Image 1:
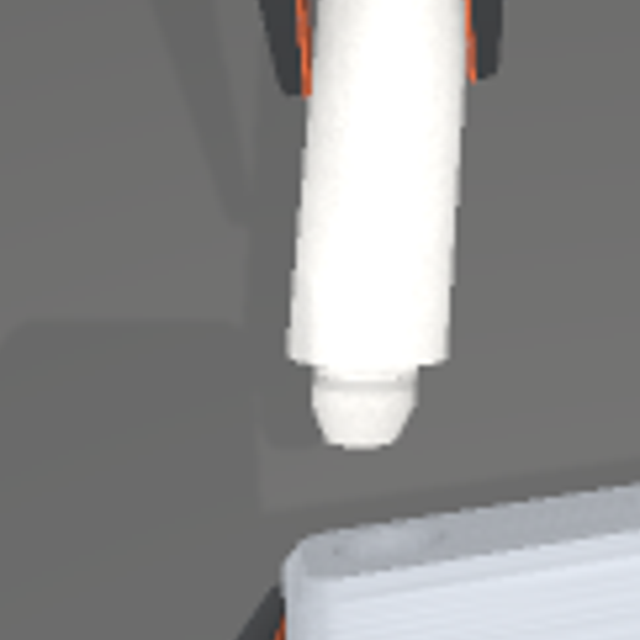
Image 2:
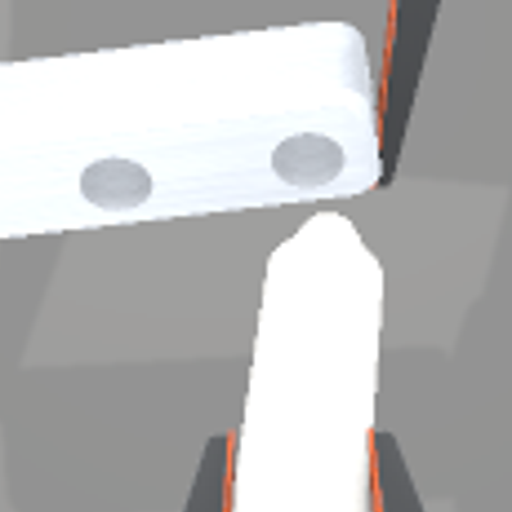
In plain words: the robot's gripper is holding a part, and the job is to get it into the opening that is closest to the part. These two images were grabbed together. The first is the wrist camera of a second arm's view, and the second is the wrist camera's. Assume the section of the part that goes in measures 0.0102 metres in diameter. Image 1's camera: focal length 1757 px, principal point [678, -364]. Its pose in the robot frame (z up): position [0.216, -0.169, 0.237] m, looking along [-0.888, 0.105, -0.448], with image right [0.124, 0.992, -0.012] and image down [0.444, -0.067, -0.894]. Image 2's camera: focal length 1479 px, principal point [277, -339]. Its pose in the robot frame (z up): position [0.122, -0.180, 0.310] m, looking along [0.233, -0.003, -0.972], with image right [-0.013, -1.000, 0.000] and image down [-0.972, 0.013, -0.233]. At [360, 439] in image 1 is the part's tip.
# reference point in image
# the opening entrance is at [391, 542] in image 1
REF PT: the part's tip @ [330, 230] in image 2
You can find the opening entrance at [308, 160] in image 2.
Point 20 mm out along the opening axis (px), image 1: [380, 323]
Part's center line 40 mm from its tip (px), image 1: [392, 31]
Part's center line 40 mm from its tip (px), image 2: [300, 496]
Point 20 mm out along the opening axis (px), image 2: [312, 272]
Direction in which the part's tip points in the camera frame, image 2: [0.12, -0.45, 0.88]
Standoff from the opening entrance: 9 mm
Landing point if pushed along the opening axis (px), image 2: [327, 184]
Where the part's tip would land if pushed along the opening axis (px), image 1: [364, 533]
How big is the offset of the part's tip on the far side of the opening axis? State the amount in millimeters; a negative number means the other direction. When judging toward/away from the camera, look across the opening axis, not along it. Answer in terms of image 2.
5
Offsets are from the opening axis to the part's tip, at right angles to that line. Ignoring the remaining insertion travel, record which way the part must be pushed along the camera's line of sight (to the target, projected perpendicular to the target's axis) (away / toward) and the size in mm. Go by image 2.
Toward, 5 mm
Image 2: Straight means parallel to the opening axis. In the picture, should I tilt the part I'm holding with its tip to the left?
Yes
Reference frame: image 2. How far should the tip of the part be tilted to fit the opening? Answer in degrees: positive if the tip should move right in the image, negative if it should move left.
-7.4°
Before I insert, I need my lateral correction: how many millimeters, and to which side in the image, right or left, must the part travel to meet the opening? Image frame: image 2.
3 mm, left
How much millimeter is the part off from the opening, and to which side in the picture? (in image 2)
3 mm to the right
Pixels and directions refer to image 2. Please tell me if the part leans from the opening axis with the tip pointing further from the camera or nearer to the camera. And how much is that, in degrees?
Nearer, 0.2°
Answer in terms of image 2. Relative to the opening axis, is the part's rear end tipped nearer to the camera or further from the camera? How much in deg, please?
Further, 0.2°
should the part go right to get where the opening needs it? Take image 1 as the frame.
yes
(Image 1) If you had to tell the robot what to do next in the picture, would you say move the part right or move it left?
I'd say move it right.
